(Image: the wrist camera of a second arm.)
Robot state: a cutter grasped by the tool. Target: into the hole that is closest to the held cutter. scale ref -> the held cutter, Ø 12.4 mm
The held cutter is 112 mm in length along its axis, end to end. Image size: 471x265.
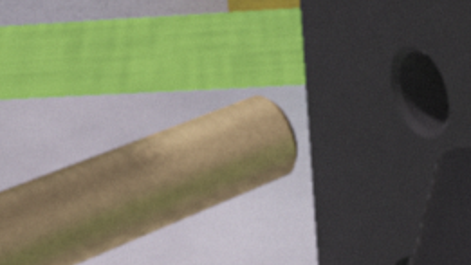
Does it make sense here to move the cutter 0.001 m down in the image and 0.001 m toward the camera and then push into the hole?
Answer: No. Tilt the cutter's rear end 4° up in the image, pivoting on its leading end. Then make that move, and slide it straight in.
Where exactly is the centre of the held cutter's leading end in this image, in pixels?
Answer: [278, 132]
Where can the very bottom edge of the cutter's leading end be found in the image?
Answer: [291, 164]
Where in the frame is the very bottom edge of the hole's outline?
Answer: [431, 131]
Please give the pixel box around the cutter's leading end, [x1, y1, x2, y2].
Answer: [259, 100, 298, 164]
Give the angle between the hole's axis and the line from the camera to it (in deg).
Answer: 56°
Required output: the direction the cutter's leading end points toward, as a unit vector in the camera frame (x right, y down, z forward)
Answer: [0.74, -0.37, 0.57]
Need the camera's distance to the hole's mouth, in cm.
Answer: 19.4 cm
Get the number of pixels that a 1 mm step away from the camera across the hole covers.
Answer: 3.5
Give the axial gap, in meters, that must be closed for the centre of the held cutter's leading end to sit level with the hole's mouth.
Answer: 0.025 m
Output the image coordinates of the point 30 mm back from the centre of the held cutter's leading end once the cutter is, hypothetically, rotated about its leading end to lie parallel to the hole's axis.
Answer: [81, 196]
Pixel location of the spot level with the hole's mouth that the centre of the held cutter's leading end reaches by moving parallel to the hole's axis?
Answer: [413, 89]
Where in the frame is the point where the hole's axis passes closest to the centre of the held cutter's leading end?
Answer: [283, 136]
